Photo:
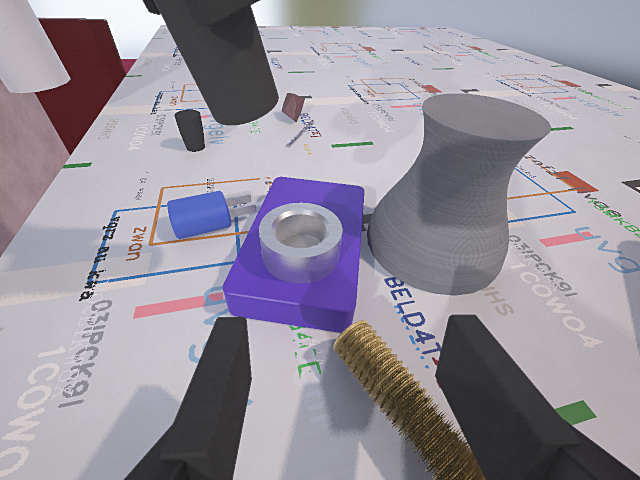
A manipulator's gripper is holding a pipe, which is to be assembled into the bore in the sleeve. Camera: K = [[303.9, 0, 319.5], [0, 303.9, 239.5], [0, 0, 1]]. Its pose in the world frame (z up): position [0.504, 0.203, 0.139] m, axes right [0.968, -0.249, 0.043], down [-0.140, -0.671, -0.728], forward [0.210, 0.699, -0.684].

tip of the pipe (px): (245, 105)
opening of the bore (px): (301, 227)
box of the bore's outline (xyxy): [275, 211, 326, 245]
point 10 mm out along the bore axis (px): (301, 211)
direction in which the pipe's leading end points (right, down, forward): [0.19, 0.59, 0.78]
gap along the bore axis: 59.7 mm
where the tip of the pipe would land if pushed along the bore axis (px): (260, 229)
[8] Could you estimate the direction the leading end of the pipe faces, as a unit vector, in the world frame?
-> [0.26, 0.10, -0.96]
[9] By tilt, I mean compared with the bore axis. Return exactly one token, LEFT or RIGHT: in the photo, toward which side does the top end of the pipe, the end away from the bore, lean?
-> LEFT
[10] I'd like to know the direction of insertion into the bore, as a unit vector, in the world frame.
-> [0.00, 0.00, -1.00]
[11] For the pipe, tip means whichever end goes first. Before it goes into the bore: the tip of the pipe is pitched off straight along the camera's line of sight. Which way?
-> Away from the lens
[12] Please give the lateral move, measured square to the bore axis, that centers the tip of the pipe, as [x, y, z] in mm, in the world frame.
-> [19.8, -2.2, 0.0]
